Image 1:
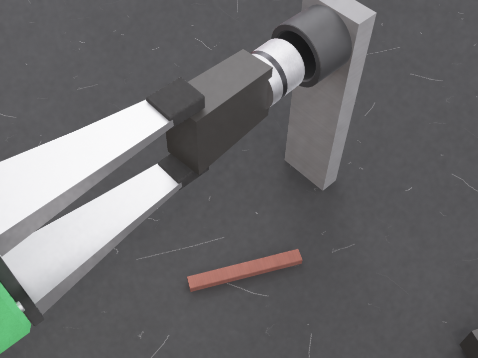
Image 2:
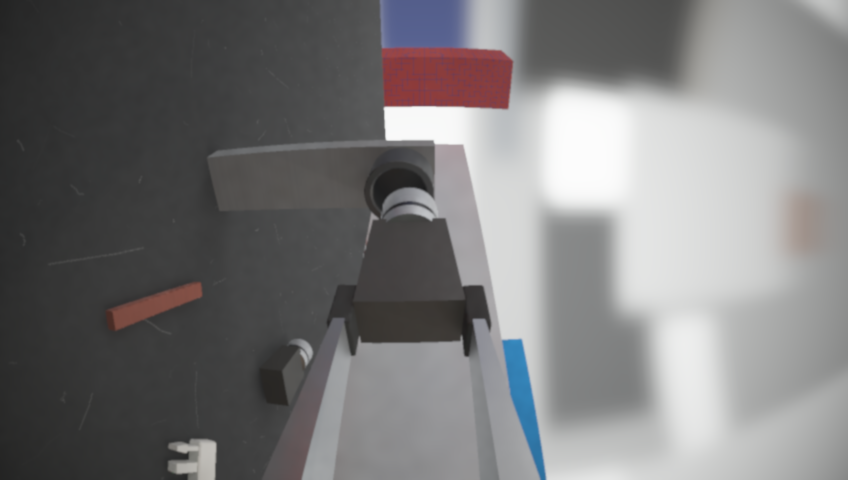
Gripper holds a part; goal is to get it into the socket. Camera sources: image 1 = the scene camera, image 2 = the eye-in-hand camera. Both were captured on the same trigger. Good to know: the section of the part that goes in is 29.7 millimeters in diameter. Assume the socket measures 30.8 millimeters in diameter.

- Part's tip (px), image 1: [284, 62]
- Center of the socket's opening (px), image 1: [294, 56]
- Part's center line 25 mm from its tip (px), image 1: [255, 83]
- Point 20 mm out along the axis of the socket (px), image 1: [270, 72]
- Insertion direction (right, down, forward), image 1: [0.74, -0.54, 0.40]
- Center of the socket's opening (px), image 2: [398, 194]
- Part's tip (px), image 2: [409, 210]
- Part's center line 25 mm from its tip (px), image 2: [409, 237]
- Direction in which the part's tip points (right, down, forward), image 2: [-0.03, -0.58, 0.81]
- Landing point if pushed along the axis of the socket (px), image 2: [410, 200]
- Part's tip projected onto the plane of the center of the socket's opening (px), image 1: [301, 51]
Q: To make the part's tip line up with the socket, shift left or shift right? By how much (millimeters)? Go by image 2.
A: 7 mm left
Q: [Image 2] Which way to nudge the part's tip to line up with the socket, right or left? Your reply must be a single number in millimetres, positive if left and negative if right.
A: 7
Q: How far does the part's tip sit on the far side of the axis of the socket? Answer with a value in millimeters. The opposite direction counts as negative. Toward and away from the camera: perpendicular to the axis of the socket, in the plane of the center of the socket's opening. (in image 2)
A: 3
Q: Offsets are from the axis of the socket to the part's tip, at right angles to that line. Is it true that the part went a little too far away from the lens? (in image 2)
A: Yes
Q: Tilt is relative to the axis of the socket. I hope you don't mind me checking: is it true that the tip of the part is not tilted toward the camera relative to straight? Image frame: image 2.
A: No
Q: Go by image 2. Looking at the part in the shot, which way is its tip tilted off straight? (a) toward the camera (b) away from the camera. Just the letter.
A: a
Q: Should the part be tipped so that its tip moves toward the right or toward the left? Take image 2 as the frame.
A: Its tip should move toward the right.
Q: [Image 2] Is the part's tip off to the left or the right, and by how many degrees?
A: The left, 2.5°
